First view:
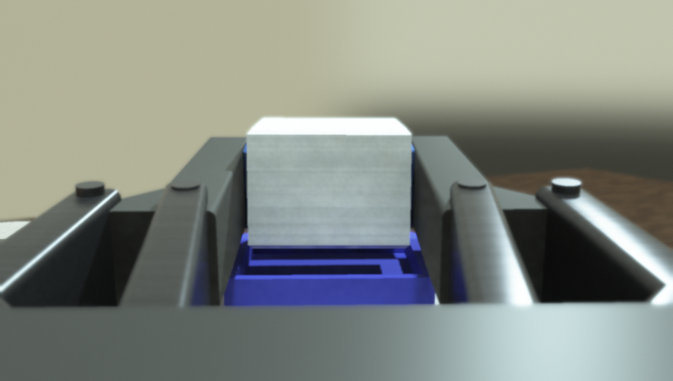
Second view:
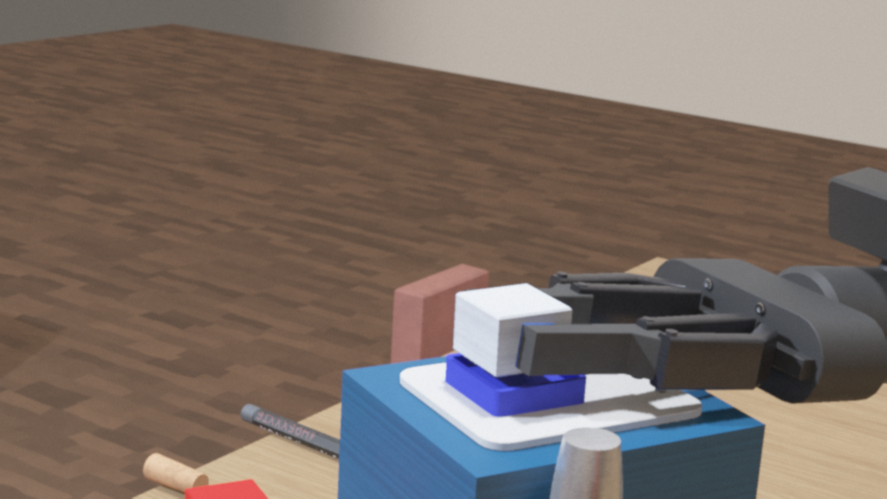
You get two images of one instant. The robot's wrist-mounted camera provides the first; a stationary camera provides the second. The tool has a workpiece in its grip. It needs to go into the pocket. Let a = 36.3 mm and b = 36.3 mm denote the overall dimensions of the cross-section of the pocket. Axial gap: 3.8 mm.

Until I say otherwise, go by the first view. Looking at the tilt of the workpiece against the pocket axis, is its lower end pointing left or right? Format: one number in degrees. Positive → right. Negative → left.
-0.4
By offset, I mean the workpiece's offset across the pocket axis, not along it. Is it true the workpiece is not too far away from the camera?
No
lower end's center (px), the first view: (329, 232)
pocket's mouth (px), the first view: (329, 252)
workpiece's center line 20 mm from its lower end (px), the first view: (329, 141)
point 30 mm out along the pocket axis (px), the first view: (328, 112)
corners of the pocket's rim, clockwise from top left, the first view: (252, 234), (405, 233), (423, 274), (235, 275)
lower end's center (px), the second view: (510, 358)
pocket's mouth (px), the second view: (515, 366)
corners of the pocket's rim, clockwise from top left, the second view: (451, 356), (530, 345), (581, 376), (499, 389)
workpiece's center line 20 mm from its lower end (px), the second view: (513, 309)
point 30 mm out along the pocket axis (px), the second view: (521, 292)
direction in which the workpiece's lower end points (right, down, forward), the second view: [-0.05, 0.96, 0.28]
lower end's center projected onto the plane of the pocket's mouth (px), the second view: (509, 367)
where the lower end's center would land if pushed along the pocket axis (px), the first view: (329, 249)
